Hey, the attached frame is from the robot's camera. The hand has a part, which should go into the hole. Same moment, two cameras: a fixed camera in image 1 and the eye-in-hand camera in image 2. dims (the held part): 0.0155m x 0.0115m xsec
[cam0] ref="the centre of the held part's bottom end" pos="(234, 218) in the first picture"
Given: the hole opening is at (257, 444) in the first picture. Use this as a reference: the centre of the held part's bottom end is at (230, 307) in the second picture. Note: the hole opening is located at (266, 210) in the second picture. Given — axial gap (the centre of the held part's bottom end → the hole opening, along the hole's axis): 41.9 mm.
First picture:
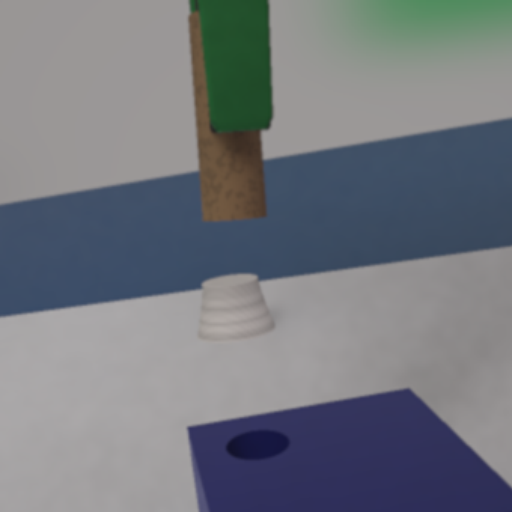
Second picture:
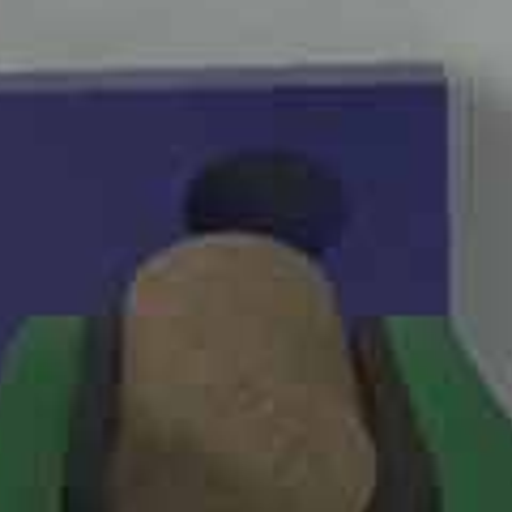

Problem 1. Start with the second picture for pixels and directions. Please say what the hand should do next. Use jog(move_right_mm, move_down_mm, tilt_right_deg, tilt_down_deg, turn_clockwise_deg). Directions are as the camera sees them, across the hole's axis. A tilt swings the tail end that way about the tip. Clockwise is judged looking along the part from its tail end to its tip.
jog(0.0, -1.3, -6, -4, -2)
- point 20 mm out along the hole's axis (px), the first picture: (243, 338)
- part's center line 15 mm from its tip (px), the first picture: (228, 134)
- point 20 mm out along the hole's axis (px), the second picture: (250, 244)
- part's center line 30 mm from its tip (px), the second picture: (240, 434)
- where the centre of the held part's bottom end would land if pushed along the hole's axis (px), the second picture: (266, 224)
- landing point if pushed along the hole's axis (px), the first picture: (264, 443)
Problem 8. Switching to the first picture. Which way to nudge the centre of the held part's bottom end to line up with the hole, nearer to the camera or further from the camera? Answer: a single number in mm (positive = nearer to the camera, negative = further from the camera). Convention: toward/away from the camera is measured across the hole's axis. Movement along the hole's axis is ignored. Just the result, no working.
0.1
